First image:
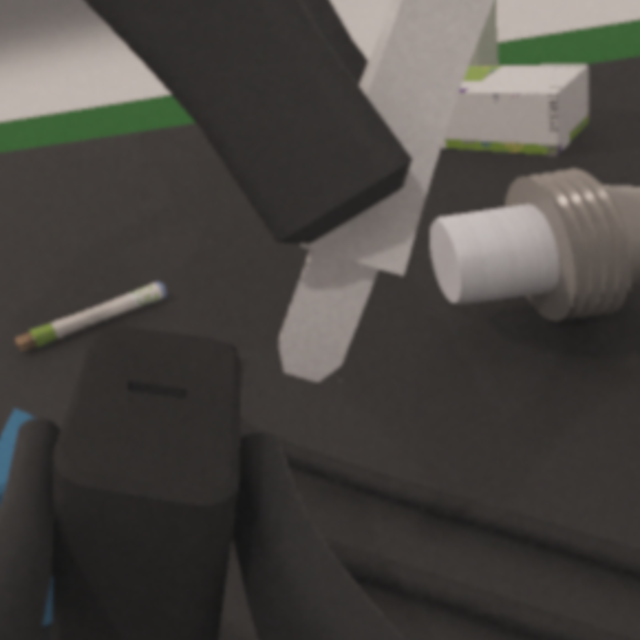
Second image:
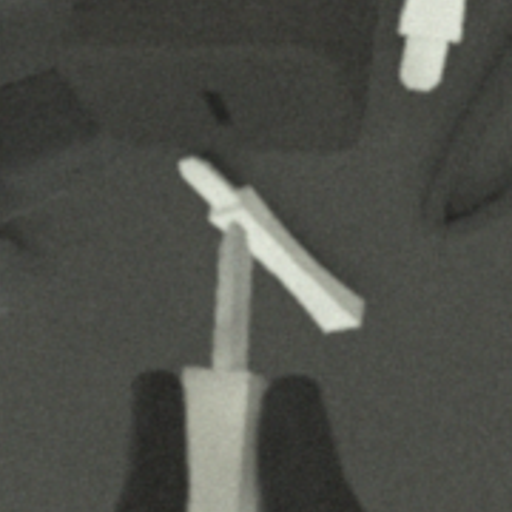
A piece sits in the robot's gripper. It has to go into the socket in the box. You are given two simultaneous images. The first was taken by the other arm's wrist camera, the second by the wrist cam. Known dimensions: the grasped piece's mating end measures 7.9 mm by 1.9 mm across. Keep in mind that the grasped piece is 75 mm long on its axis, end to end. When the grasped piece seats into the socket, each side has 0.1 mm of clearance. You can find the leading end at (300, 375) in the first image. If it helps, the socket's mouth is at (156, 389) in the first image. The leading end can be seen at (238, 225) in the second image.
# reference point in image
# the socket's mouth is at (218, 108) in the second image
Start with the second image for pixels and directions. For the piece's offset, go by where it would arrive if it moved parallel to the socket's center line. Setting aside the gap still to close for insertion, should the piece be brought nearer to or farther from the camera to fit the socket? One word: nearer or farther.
nearer

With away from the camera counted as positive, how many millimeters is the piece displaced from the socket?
18 mm

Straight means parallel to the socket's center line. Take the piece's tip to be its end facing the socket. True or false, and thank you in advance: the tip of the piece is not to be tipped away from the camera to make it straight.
False

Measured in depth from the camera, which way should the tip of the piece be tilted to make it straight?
Away from the camera

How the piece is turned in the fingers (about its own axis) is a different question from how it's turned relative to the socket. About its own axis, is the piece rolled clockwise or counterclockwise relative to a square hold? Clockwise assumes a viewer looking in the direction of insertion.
Counterclockwise

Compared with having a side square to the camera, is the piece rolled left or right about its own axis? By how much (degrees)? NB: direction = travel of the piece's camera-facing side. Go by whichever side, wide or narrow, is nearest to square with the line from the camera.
Left, 16°

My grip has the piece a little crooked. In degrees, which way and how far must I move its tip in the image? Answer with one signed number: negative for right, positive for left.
-7°
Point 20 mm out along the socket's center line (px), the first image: (165, 260)
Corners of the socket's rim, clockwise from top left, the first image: (128, 380), (186, 389), (185, 398), (126, 390)
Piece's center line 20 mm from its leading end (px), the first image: (352, 236)
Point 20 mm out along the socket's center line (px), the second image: (183, 272)
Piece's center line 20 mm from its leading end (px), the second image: (228, 388)
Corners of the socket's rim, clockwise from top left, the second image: (199, 90), (217, 90), (235, 126), (218, 125)
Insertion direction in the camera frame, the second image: [0.22, -0.85, 0.48]
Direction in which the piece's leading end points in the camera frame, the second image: [0.09, -0.93, 0.36]
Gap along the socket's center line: 6 mm
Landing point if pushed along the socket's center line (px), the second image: (246, 179)
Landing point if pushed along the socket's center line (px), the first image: (294, 415)
